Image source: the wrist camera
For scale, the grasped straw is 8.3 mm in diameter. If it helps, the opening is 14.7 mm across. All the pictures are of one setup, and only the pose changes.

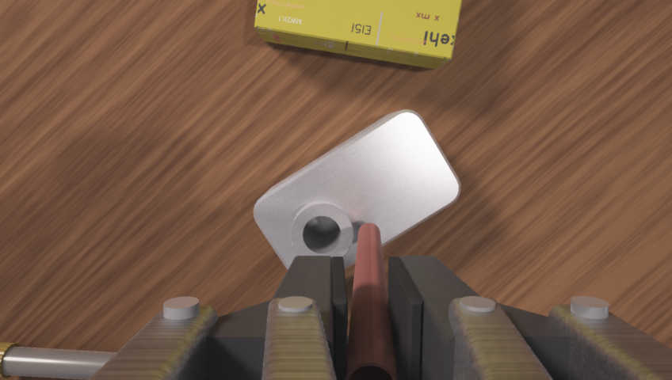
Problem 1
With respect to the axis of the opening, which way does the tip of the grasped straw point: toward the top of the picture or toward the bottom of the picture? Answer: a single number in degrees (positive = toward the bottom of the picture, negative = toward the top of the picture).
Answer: 0
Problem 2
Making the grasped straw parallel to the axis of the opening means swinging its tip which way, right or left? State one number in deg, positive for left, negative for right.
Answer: 5
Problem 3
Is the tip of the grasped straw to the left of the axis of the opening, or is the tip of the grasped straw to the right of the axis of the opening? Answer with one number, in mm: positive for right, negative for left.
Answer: 18.1
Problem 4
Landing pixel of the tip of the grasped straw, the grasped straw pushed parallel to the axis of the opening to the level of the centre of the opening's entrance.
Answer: (368, 232)
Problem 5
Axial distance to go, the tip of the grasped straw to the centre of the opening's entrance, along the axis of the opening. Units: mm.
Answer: Unclear when looking along the axis: about 0 to 9 mm. A look from the side would settle it.

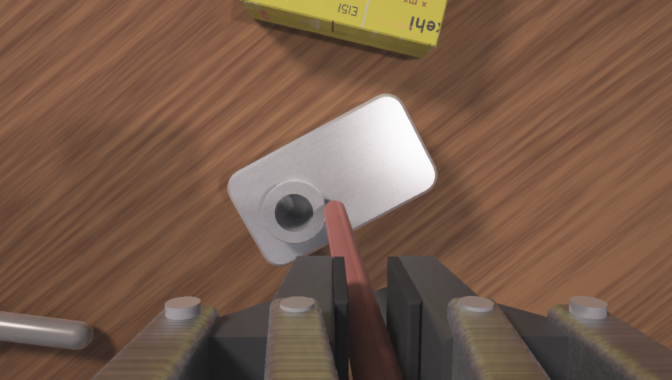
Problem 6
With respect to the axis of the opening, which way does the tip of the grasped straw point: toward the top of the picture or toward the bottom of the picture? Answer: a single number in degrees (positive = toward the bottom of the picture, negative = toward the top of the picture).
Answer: -6
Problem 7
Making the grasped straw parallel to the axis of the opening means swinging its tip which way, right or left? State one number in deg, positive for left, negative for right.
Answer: -3
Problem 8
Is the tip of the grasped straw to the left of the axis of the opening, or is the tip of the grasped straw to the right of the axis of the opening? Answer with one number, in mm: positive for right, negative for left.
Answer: 15.5
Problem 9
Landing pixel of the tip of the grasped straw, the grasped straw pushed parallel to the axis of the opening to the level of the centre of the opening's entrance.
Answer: (334, 210)
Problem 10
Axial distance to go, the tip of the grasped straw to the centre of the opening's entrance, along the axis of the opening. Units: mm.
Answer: Unclear when looking along the axis: about 0 to 10 mm. A look from the side would settle it.

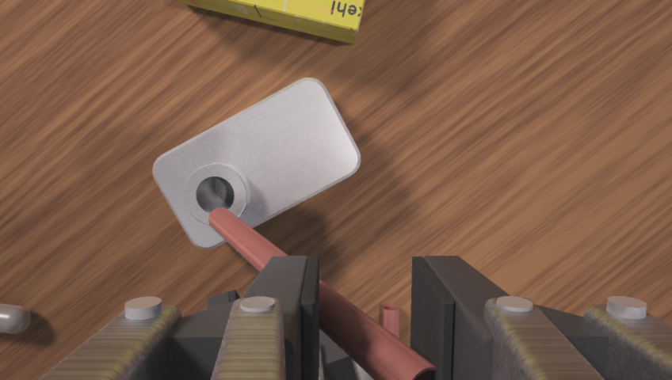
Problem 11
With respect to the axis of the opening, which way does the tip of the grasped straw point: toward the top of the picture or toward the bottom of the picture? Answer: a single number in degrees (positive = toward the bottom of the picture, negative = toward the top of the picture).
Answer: -6
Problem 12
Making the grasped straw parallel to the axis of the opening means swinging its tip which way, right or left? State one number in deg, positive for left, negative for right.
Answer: -29
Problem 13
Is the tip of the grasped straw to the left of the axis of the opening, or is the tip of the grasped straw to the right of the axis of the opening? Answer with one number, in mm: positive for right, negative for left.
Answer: 5.1
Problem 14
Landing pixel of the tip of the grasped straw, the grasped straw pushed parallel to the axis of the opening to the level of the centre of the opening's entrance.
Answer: (229, 211)
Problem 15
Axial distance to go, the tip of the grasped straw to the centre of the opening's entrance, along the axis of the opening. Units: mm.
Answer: 15.3 mm

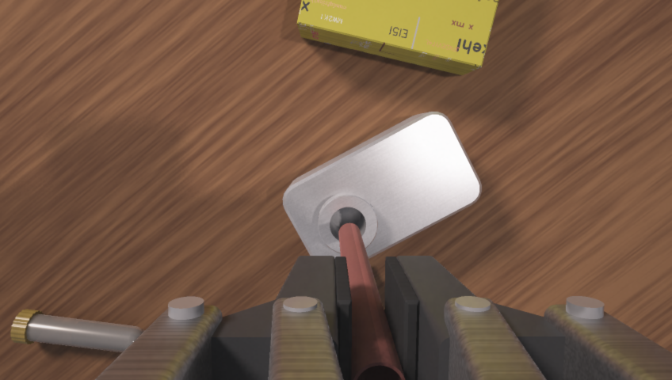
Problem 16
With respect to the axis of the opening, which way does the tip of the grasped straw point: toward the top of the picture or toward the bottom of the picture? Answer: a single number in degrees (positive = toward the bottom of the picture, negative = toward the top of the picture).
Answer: 0
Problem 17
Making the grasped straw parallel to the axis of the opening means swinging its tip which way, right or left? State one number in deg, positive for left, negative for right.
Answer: 0
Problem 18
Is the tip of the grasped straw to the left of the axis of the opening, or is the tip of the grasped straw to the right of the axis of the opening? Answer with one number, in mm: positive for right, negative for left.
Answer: 0.2
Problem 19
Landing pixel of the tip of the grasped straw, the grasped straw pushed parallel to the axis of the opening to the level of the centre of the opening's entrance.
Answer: (348, 227)
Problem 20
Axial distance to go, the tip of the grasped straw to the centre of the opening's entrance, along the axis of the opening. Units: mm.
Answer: Unclear when looking along the axis: about 0 to 19 mm. A look from the side would settle it.

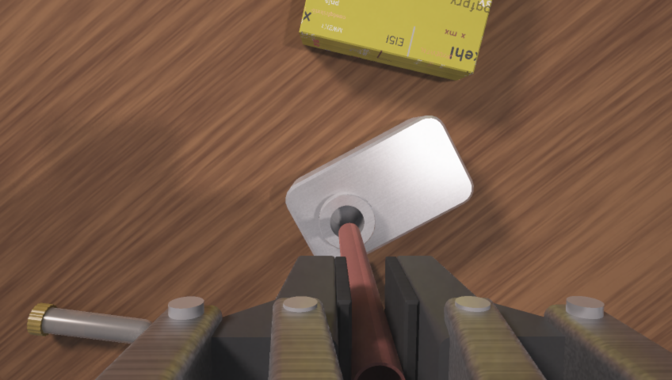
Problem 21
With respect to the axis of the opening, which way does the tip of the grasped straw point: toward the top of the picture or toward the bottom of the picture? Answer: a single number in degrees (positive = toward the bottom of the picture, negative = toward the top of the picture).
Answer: 0
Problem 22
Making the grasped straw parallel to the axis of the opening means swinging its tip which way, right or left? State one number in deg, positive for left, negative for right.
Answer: 0
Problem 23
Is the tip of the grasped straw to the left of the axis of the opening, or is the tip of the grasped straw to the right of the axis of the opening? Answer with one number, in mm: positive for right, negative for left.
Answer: 0.0
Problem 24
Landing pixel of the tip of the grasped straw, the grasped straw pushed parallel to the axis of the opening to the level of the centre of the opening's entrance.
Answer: (347, 222)
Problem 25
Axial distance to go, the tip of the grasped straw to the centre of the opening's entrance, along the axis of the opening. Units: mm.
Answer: Unclear when looking along the axis: about 9 to 31 mm. A look from the side would settle it.

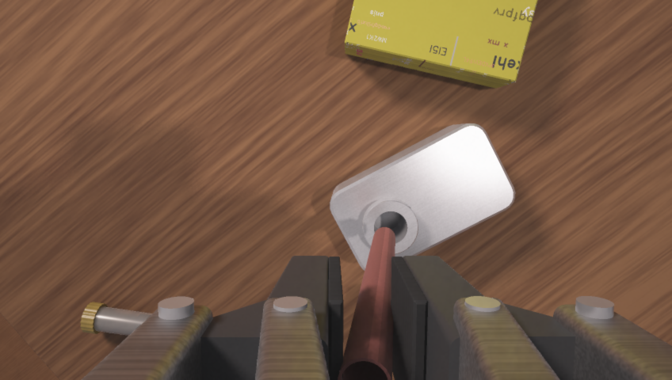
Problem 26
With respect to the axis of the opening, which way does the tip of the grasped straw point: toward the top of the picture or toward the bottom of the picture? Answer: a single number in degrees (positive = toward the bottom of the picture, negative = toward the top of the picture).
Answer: 1
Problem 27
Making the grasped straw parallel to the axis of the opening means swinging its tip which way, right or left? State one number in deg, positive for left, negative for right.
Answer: 6
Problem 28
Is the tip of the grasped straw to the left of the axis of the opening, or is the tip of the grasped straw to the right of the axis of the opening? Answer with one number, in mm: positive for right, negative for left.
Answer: -4.8
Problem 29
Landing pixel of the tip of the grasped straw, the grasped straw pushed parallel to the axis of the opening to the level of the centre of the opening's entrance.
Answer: (379, 224)
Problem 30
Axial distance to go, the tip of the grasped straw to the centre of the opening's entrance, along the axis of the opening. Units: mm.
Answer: Unclear when looking along the axis: about 14 to 36 mm. A look from the side would settle it.

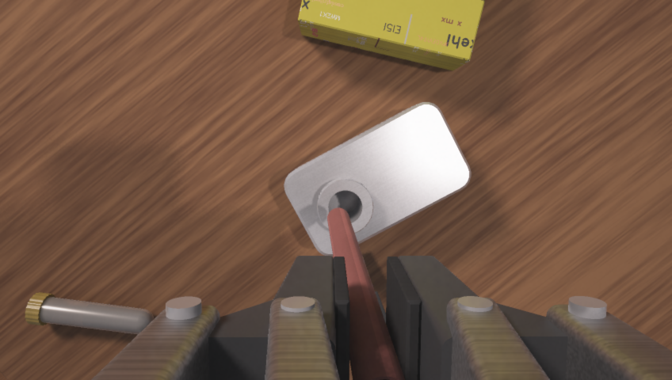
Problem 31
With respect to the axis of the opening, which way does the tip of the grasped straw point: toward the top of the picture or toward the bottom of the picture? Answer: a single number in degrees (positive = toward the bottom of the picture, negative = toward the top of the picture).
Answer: -6
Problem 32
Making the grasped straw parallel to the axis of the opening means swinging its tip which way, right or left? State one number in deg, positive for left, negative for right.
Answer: -3
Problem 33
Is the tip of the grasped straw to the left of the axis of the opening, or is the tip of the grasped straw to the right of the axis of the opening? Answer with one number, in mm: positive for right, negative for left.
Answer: -3.5
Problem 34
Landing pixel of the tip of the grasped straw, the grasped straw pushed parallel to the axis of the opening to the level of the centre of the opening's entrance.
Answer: (337, 209)
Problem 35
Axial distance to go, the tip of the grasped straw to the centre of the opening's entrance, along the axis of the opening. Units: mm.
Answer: Unclear when looking along the axis: about 11 to 33 mm. A look from the side would settle it.

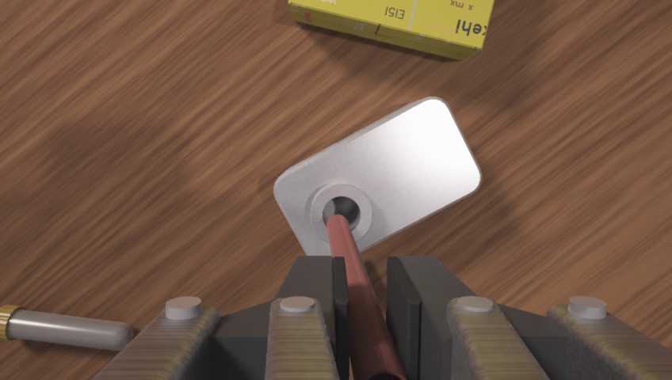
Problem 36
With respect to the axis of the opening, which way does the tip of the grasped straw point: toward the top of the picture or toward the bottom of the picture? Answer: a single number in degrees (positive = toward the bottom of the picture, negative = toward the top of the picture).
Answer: -2
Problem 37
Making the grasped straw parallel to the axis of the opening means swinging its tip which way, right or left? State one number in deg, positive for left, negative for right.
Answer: -3
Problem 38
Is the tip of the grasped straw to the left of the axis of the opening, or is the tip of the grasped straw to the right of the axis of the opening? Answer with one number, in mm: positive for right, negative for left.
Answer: -1.6
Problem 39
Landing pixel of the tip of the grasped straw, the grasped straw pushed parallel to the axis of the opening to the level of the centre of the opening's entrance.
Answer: (337, 223)
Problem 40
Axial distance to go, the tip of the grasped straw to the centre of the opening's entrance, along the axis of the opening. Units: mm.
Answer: Unclear when looking along the axis: about 0 to 10 mm. A look from the side would settle it.
